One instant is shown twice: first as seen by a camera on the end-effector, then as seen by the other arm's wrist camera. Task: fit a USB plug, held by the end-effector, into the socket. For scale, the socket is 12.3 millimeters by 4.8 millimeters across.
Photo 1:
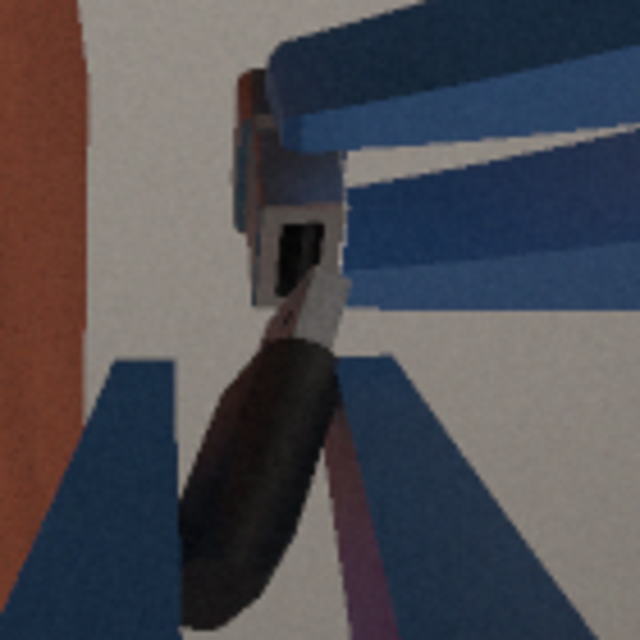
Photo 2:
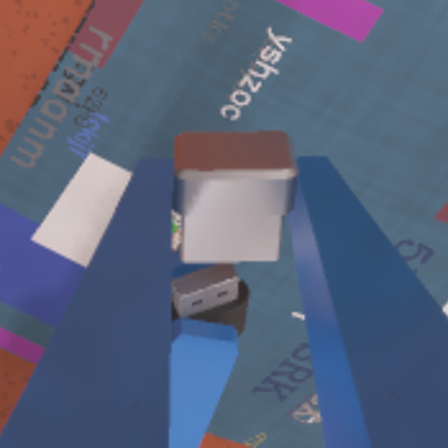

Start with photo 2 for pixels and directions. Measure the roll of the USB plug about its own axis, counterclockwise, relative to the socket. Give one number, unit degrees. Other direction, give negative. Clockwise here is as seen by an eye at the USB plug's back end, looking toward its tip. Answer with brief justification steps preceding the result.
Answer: Across its tip, its midline runs from (175, 288) to (235, 267)
Matched to the socket, that would run from (173, 278) to (237, 277)
So it's rolled about 22° clockwise
So: -22
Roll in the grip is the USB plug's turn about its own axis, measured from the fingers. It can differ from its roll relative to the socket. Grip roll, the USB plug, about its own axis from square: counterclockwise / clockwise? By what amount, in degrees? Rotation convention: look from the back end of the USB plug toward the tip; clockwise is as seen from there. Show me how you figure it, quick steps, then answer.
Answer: Across its tip, its midline runs from (175, 288) to (235, 267)
Square in the fingers, that would run from (173, 278) to (237, 277)
So it's rolled about 21° clockwise
So: clockwise, 21°
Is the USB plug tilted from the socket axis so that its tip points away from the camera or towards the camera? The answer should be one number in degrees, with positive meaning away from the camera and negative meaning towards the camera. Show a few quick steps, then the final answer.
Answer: Tip at (205, 278)
20 mm back along its center line: (204, 313)
If it were straight, that would be at (202, 337)
The difference has a component of 21.4 px away from the camera
At about 3.54 px/mm, that's 21.4 / 3.54 = 6.0 mm
Its back end leans asin(6.0 / 20) = 17° that way, so its tip points towards the camera
So: -17
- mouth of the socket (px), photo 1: (299, 260)
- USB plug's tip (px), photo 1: (309, 301)
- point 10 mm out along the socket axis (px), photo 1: (305, 325)
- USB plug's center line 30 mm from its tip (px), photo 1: (231, 525)
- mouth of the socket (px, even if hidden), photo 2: (228, 244)
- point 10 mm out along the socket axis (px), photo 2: (226, 278)
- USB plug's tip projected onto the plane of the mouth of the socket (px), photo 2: (207, 245)
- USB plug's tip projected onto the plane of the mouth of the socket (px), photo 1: (302, 237)
